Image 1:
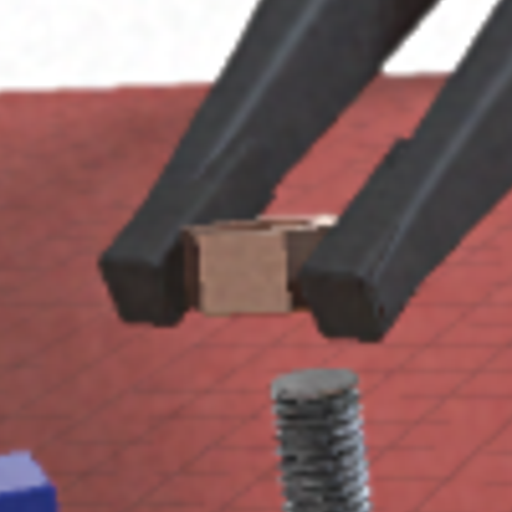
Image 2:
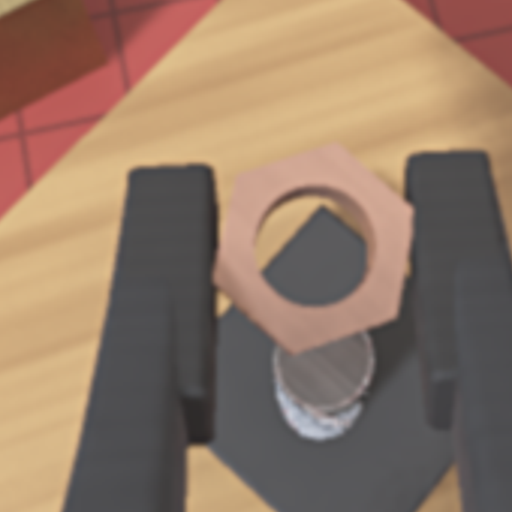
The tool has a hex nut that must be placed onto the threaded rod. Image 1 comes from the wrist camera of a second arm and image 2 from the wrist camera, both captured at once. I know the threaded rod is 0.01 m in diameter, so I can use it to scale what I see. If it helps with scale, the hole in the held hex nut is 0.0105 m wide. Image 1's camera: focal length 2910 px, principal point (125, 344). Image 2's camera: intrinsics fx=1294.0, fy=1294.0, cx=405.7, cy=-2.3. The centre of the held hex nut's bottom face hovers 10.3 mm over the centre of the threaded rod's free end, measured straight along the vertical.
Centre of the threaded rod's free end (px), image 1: (313, 379)
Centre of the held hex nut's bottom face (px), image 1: (269, 306)
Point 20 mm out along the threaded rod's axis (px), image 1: (294, 198)
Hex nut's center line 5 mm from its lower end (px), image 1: (266, 258)
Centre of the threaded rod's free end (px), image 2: (323, 358)
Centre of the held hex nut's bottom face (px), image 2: (311, 254)
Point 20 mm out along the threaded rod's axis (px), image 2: (326, 325)
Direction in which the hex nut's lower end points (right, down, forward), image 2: [-0.11, 0.28, 0.95]
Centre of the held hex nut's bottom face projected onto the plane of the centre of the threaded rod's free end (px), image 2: (311, 276)
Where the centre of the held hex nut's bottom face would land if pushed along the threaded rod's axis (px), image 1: (280, 400)
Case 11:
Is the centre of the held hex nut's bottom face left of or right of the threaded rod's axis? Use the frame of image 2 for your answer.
Left
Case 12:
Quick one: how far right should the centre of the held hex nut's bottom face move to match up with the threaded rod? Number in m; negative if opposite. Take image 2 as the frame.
0.0015
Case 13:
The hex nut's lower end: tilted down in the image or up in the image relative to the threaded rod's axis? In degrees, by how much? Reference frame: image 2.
Up, 7°
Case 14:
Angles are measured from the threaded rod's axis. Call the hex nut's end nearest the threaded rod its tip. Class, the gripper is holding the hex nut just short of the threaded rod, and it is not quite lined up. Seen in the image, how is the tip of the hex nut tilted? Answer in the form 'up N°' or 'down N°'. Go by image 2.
up 7°
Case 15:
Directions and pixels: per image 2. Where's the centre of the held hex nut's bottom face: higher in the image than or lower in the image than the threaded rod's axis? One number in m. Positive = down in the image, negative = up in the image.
-0.0080
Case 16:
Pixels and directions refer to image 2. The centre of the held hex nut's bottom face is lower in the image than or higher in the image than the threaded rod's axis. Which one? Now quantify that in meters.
Higher, 0.0080 m
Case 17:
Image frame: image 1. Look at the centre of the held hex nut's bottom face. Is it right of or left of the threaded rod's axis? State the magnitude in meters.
Left, 0.0038 m
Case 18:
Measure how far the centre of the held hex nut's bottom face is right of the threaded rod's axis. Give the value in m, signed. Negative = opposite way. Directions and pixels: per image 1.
-0.0038
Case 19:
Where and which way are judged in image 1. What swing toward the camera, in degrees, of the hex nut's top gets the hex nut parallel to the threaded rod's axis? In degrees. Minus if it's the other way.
7
